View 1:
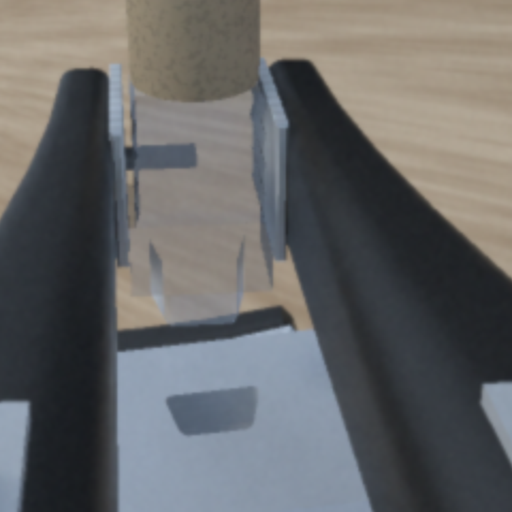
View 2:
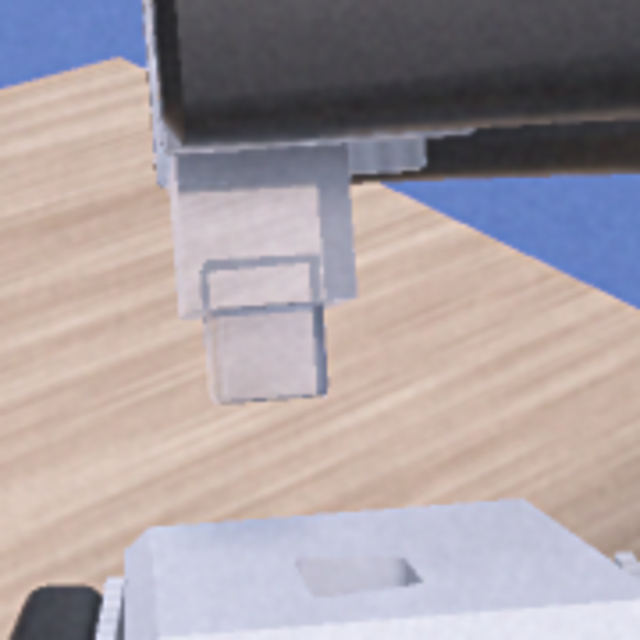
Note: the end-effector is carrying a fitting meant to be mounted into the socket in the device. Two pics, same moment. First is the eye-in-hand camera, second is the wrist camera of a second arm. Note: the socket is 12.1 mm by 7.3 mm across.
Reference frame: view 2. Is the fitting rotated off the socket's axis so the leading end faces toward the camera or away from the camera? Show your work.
If it were straight, the fitting would be seen about 84° from end-on
It's seen about 89° from end-on
Its back end leans 89 - 84 = 5° away from the camera, so its leading end points toward the camera
Answer: Toward
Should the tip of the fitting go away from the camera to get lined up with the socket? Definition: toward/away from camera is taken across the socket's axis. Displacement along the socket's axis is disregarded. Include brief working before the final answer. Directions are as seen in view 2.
View 2: leading end at (268, 399), socket at (357, 573)
View 1: leading end at (199, 307), socket at (214, 411)
Let g be the gap along the axis, d the offset away from view 2's camera, and s the offset to the right in view 2
s ≈ -5.1 mm
In view 2 it looks 11.4 mm out along the axis: 0.98 g + 0.22 d + 0.01 s = 11.4
In view 1 it looks -0.1 mm across the axis (right is positive): 0.99 d - 0.1 s = -0.1
Solving: g = 11.8 mm, d = -0.6 mm
Answer: Yes
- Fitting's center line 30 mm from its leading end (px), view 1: (194, 89)
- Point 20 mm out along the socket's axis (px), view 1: (196, 276)
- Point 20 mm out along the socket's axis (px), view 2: (340, 263)
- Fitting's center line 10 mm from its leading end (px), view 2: (256, 241)
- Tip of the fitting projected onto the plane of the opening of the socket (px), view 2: (279, 580)
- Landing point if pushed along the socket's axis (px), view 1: (209, 383)
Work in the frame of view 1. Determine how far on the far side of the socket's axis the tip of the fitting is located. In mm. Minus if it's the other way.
5.1
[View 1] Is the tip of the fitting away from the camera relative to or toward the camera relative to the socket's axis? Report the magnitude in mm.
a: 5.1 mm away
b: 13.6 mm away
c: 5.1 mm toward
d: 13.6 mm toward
a
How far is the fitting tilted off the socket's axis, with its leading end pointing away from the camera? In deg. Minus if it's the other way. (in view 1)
0
